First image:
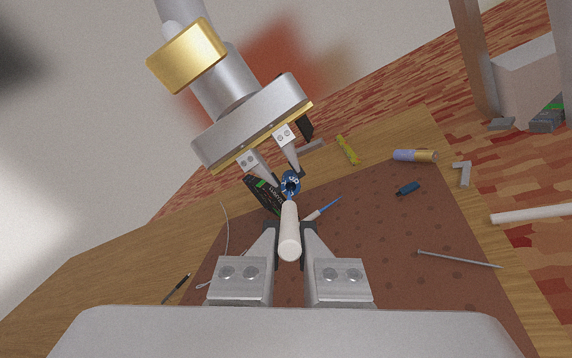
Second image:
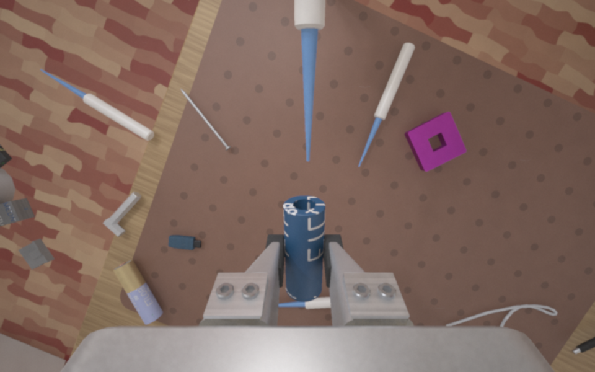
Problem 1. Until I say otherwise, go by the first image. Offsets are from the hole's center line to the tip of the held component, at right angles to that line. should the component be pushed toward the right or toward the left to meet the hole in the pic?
toward the right
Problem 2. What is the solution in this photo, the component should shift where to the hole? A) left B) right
B
